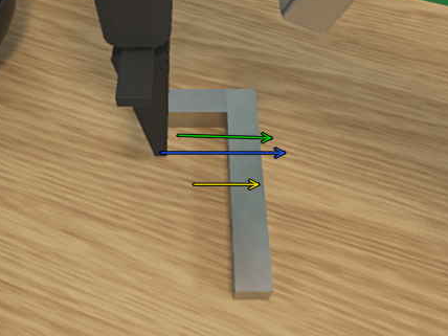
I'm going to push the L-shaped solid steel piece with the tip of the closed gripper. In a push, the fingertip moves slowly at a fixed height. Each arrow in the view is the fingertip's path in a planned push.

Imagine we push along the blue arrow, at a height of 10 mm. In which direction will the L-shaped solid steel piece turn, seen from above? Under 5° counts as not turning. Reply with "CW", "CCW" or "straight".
CW
